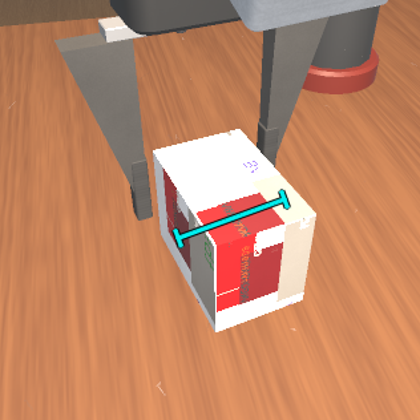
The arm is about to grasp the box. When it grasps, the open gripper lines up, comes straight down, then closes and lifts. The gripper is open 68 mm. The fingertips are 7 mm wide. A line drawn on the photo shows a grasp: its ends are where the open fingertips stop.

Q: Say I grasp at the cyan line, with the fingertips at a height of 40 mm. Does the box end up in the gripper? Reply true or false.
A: true
